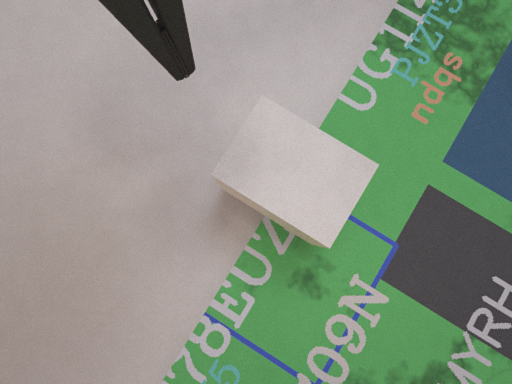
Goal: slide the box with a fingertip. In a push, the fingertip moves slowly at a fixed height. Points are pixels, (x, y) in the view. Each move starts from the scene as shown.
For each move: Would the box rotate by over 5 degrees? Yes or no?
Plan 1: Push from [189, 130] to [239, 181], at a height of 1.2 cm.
Yes
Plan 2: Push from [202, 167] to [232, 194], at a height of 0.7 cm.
Yes
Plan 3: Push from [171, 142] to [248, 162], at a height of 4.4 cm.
No
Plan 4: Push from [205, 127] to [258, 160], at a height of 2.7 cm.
No
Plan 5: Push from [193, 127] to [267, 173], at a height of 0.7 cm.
No
